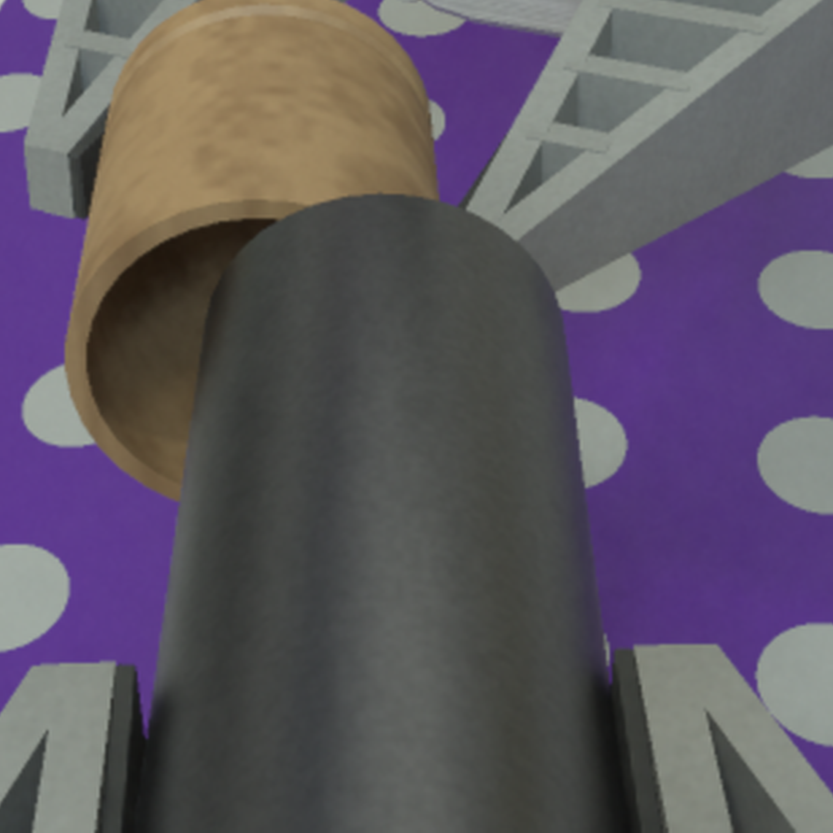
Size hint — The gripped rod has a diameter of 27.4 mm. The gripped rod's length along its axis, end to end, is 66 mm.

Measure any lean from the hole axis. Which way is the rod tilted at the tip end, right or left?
Right
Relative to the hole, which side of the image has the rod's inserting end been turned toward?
Right
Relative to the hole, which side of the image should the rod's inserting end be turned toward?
Left
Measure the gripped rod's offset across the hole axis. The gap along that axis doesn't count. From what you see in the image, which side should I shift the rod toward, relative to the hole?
The left
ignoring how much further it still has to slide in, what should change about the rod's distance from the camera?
make it farther
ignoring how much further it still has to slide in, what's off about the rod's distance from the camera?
it's too close
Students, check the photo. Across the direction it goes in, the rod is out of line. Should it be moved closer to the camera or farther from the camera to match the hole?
Farther
